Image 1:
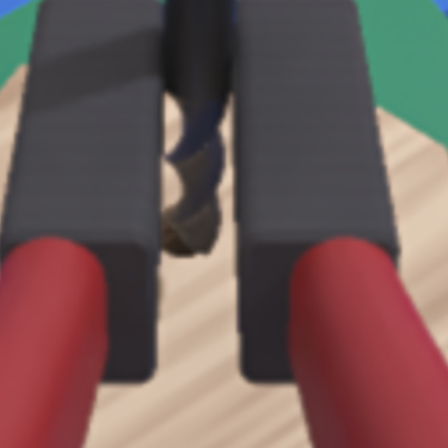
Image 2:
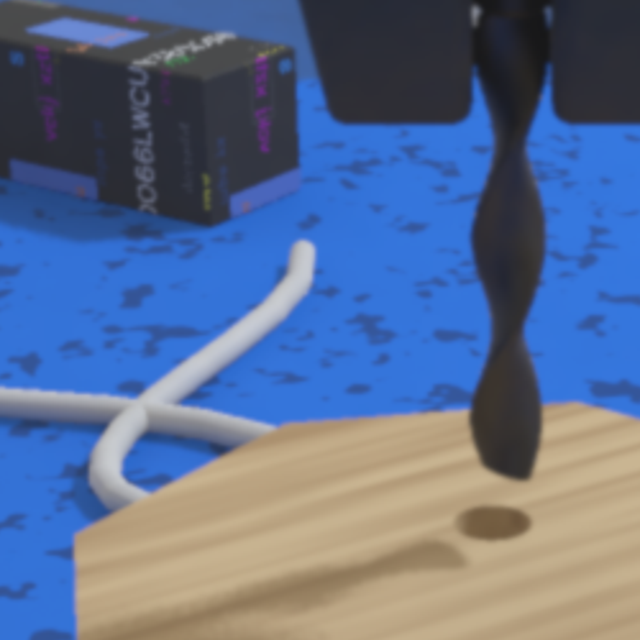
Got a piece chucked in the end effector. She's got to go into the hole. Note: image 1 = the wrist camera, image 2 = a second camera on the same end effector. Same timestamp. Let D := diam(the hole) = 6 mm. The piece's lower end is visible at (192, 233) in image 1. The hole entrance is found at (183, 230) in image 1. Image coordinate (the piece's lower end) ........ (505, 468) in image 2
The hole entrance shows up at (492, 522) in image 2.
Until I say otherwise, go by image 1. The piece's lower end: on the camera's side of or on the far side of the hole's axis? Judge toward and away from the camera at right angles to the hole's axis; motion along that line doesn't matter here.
camera's side
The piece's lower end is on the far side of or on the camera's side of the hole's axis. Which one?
camera's side
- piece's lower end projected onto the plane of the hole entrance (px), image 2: (505, 536)
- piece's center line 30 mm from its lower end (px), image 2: (510, 64)
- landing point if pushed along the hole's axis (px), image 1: (192, 252)
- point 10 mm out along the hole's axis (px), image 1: (182, 194)
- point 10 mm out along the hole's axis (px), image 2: (492, 401)
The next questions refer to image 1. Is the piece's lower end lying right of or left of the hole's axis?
right
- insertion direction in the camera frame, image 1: [0.00, 0.46, 0.89]
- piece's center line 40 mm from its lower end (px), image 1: (198, 35)
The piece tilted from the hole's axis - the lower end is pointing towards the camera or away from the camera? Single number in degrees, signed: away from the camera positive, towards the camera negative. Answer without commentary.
-2.5
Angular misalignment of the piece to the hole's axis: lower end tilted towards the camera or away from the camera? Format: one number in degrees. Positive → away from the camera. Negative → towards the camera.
-2.5
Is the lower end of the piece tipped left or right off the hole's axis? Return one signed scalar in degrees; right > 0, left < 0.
-0.8
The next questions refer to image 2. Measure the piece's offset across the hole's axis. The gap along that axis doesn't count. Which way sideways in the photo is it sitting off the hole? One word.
right
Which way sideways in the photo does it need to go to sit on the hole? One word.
left
